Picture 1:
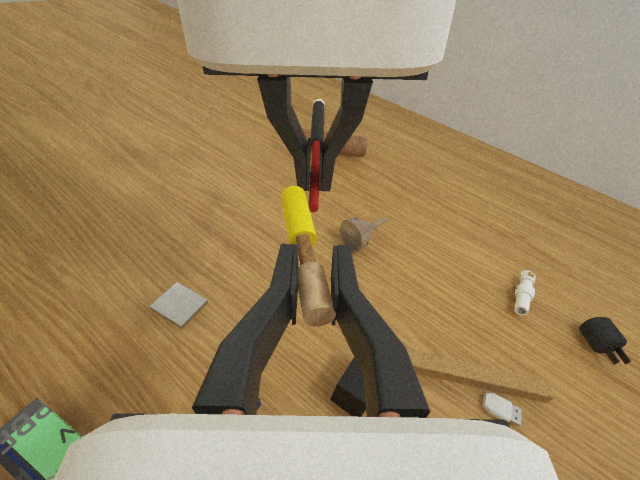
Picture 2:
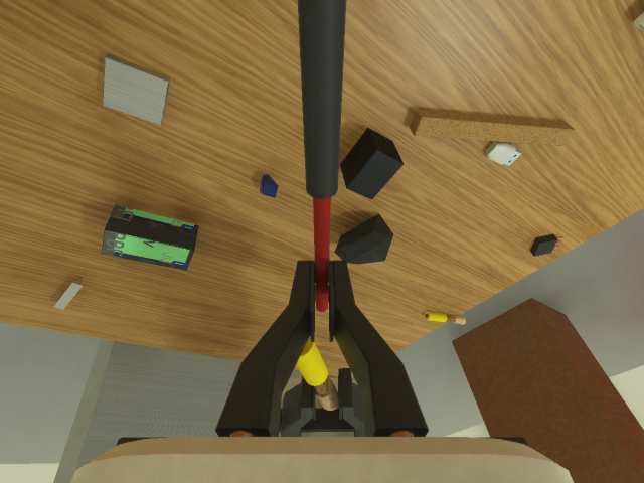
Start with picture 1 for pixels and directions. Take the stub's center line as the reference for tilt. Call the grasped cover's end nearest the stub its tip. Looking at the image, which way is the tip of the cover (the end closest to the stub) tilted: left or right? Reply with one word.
left

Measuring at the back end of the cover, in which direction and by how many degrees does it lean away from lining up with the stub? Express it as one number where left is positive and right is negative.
-12°

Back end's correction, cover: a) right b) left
b

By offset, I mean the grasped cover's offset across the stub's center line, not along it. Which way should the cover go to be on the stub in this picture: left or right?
right

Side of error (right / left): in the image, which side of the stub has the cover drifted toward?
Left

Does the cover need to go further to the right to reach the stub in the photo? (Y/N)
Y

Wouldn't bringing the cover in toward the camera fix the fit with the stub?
No

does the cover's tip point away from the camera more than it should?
yes
